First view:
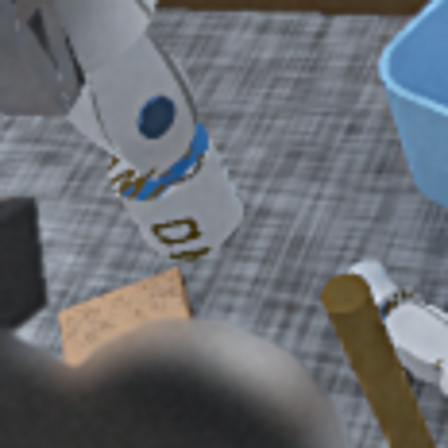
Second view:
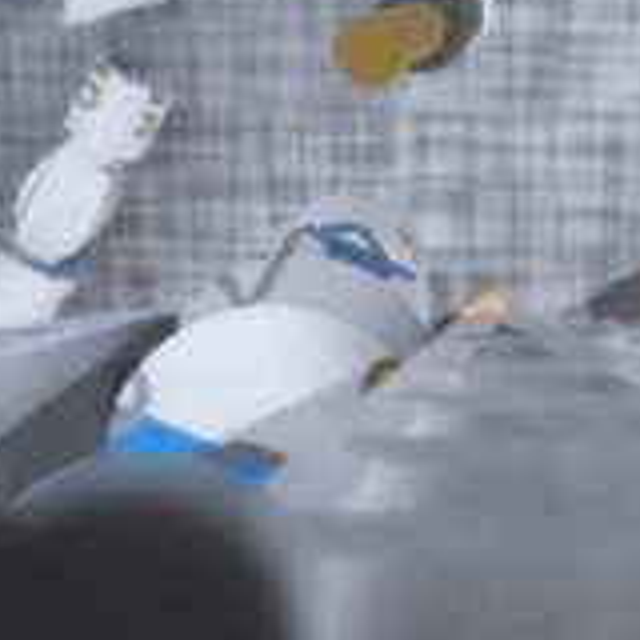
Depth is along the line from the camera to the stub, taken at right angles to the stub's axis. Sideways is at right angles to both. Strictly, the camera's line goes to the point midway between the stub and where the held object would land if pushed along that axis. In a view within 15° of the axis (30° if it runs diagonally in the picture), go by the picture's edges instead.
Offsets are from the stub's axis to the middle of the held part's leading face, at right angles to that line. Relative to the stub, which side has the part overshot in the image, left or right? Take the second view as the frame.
Left
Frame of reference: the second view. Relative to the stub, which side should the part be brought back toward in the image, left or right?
Right
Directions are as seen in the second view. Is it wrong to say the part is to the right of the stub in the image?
Yes
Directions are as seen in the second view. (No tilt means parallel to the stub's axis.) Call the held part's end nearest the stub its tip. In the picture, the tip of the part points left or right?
left
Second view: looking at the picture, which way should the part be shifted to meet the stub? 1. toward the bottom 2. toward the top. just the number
2
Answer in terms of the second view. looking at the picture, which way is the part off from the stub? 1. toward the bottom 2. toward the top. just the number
1
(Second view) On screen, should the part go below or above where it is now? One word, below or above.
above
